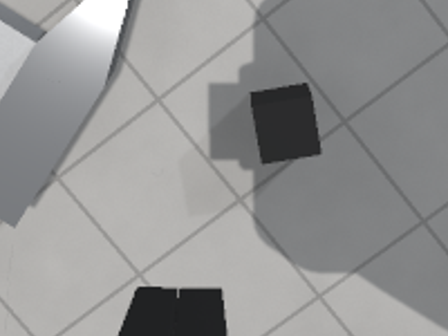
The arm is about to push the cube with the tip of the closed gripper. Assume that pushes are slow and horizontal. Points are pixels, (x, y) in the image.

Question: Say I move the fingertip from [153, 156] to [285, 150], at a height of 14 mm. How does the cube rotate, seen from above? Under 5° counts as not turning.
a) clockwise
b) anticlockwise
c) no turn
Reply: b

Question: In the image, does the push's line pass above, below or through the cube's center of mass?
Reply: Below it

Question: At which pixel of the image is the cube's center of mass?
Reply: [285, 122]
